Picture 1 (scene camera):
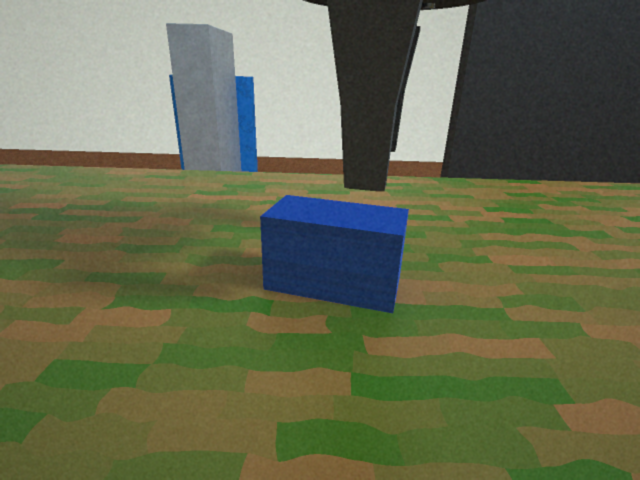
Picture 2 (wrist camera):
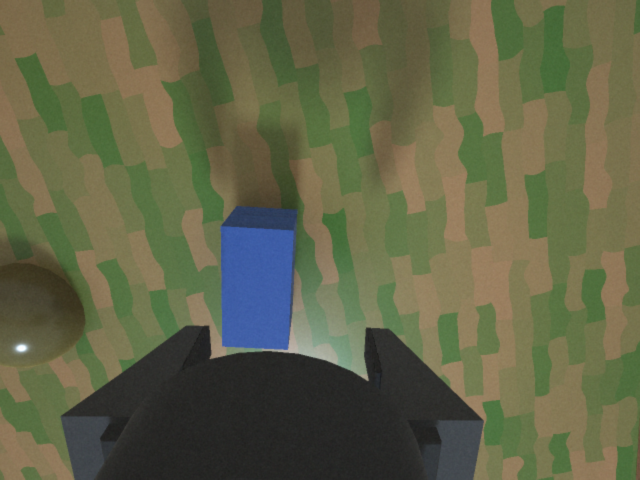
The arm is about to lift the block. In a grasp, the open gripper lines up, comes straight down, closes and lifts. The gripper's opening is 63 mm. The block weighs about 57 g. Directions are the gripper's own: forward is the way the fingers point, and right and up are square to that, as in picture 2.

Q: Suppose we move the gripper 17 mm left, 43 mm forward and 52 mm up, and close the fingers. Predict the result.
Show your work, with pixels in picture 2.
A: Open fingertips: (190, 190) and (325, 193)
Their height above the table: 11 mm
Way in: clear.
Between the pads: nothing. They close 3 mm to the side of it.
Answer: The fingers miss it, and close on air.
